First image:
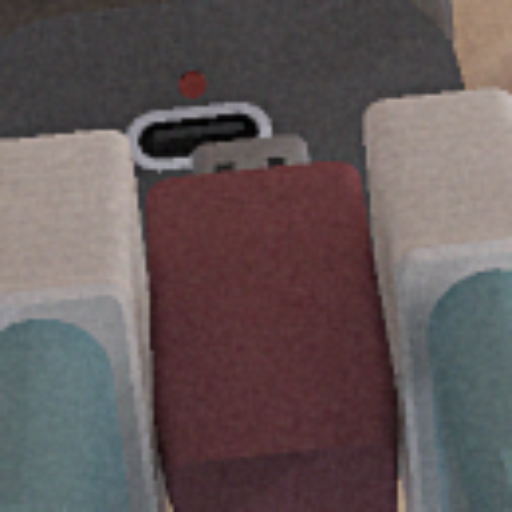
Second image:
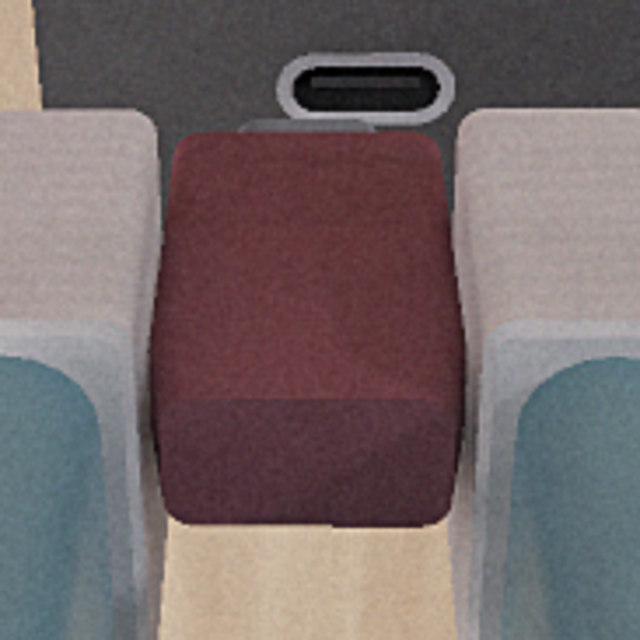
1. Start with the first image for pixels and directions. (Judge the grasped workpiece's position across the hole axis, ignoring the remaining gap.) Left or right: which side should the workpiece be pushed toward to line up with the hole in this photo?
left
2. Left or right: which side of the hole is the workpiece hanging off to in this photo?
right
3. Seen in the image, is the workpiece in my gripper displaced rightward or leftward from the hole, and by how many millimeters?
Rightward, 3.5 mm
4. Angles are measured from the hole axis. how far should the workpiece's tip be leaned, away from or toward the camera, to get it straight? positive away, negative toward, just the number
+6.0°
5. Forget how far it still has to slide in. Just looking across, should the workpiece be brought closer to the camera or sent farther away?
farther away
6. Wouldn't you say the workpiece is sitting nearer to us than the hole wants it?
Yes
